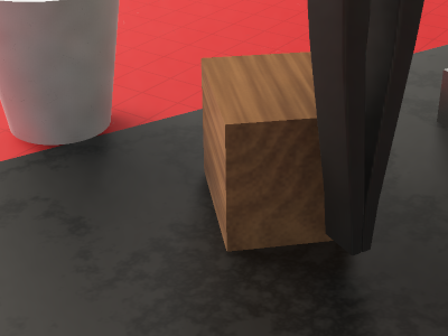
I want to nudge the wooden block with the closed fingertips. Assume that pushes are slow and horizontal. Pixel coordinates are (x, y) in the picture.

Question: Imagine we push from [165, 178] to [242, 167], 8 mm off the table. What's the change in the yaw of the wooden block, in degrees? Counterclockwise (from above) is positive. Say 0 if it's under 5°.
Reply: -28
